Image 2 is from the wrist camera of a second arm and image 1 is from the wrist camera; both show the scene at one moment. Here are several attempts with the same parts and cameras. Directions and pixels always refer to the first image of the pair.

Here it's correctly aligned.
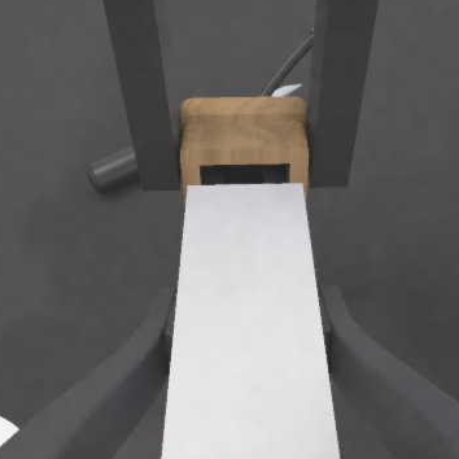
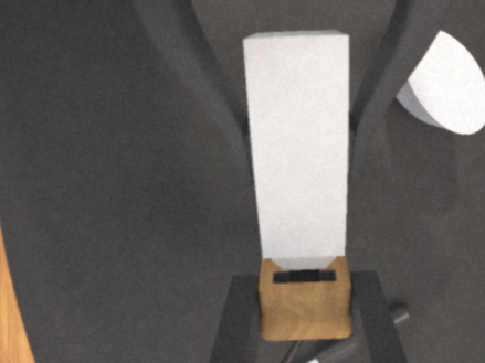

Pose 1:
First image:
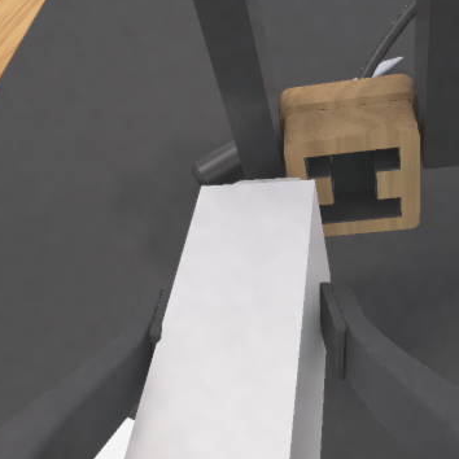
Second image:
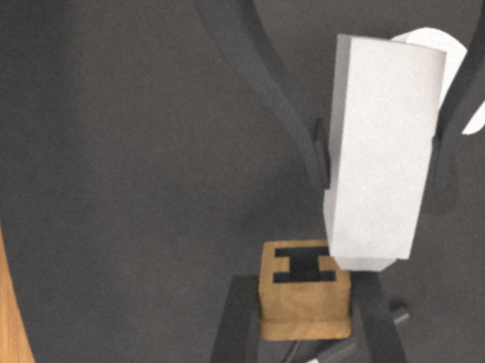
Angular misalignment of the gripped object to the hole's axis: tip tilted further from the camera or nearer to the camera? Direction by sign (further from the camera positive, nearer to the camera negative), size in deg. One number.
-2
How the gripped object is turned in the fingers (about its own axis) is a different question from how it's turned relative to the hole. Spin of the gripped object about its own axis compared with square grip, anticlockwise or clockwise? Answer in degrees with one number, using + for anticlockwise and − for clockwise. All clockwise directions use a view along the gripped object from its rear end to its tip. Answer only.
11
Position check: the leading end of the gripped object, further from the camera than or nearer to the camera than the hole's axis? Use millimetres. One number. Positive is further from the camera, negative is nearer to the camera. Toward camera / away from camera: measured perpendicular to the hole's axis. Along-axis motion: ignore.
2.3
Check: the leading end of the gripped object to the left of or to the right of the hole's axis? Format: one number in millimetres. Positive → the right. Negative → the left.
-20.5
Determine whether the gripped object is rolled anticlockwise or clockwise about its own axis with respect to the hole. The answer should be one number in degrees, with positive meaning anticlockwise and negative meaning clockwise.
1
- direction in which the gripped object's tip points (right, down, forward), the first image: [0.13, -0.70, 0.70]

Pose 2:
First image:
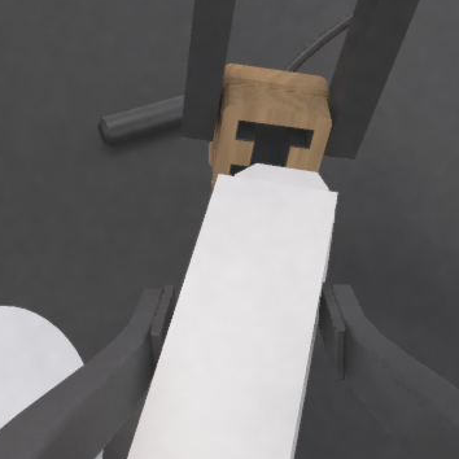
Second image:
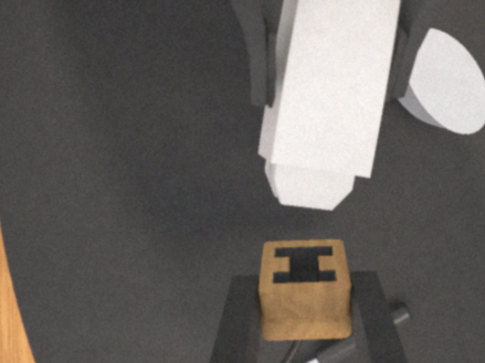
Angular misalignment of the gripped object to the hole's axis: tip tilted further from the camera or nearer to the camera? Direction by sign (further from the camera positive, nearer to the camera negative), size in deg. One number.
-14
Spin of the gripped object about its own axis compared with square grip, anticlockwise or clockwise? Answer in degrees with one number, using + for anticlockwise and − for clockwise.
2
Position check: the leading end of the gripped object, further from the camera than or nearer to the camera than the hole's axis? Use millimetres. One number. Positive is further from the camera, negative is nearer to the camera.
-14.2
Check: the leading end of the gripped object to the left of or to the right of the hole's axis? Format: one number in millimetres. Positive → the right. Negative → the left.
3.9
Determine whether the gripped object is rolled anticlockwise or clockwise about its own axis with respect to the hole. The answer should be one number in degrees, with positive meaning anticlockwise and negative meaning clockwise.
10
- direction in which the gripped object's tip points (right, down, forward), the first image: [0.22, -0.81, 0.54]

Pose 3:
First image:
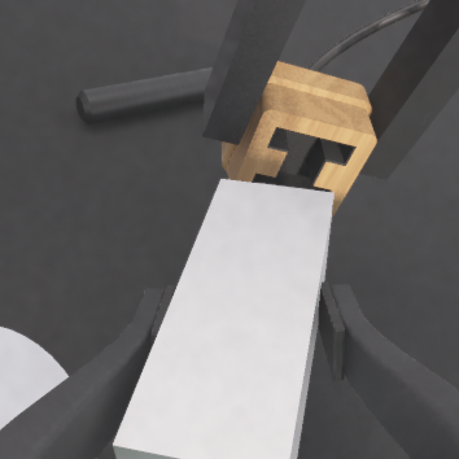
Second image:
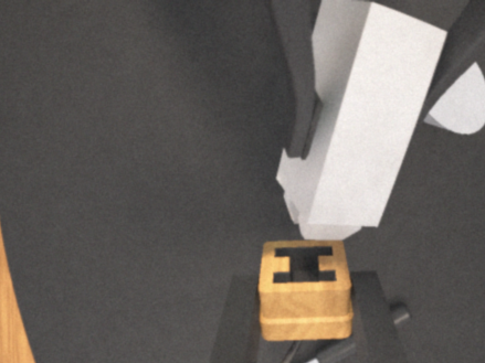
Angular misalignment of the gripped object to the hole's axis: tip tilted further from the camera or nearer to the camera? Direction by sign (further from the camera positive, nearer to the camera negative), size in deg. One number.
6
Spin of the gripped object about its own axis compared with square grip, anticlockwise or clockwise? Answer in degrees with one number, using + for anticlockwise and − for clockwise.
0
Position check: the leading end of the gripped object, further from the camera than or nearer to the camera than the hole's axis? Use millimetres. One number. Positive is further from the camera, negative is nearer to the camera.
1.4
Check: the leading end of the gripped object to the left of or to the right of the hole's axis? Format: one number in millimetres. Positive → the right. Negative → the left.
-6.4
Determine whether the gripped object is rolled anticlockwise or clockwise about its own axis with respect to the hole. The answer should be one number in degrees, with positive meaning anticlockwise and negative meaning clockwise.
19
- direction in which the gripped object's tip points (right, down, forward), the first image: [0.20, -0.64, 0.74]

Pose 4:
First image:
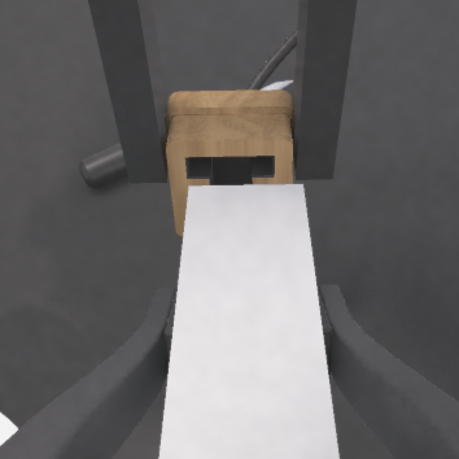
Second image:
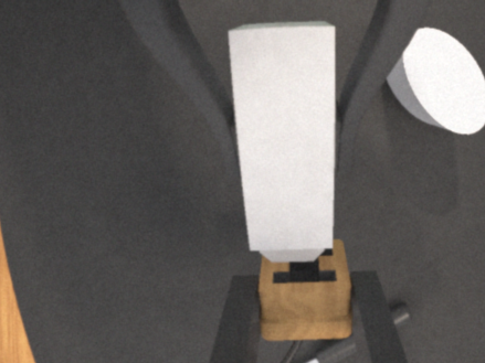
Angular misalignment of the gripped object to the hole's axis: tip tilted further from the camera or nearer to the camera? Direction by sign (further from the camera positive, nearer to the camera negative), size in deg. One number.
1
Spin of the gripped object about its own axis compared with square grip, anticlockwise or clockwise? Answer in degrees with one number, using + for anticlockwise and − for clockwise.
0
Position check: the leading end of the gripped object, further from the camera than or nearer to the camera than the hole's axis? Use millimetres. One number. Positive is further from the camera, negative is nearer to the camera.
1.1
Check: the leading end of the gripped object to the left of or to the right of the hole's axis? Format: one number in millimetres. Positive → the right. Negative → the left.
4.0
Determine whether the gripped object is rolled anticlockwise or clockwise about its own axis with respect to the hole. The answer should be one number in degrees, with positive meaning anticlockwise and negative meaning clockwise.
0
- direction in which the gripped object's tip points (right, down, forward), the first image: [-0.01, -0.64, 0.77]
